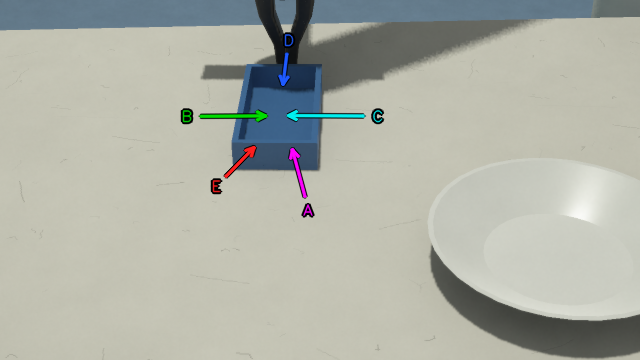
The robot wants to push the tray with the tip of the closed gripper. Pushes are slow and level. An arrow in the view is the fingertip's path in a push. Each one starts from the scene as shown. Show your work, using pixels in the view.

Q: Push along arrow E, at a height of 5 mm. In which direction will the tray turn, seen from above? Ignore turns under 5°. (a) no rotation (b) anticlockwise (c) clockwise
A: Center of mass: (280, 117)
Path: (226, 176) to (254, 147)
The line of the push goes through the center of mass.
That leaves almost no lever to turn it.
Answer: a

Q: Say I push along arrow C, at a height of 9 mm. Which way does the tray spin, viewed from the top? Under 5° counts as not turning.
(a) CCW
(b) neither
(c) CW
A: Center of mass: (280, 117)
Path: (363, 115) to (288, 115)
The line of the push goes through the center of mass.
That leaves almost no lever to turn it.
Answer: b
